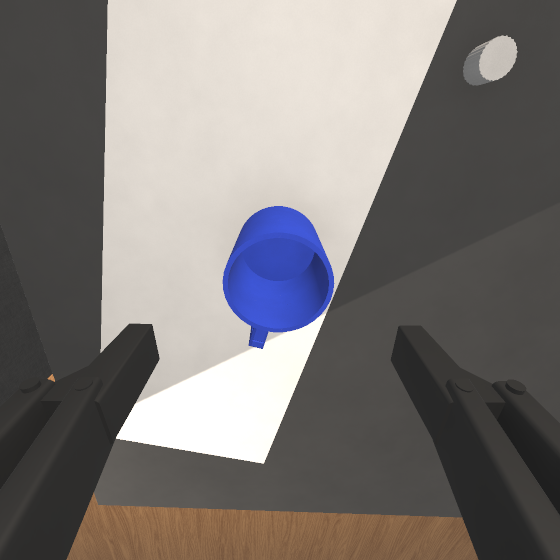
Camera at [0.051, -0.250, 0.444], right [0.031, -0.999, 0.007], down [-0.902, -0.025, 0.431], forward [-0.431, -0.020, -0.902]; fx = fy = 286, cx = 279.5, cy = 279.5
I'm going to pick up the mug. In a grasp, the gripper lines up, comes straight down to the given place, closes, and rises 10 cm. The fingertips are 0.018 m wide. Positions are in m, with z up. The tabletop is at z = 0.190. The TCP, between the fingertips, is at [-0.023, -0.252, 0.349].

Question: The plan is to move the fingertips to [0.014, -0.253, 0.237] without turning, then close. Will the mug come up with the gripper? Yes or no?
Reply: No

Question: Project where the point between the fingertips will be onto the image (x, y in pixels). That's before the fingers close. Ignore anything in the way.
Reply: [279, 201]

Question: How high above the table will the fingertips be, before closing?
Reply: 0.047 m
